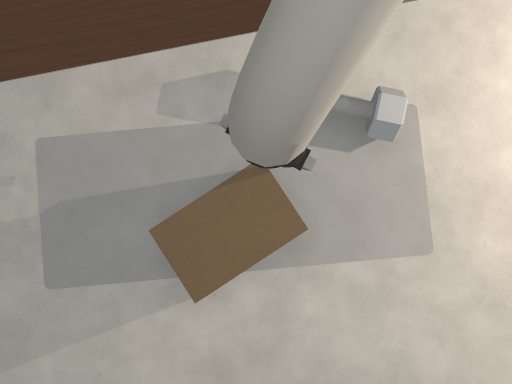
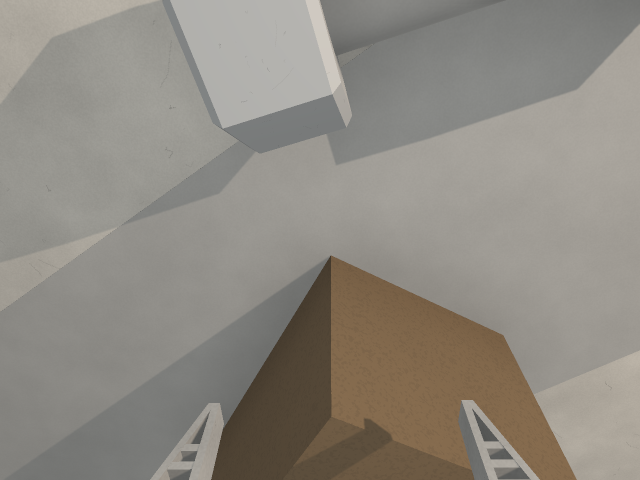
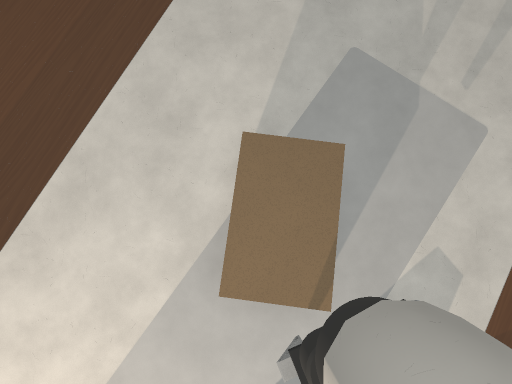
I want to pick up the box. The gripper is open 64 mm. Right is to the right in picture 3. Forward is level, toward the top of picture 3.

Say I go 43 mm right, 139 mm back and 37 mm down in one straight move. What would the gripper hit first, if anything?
Nothing
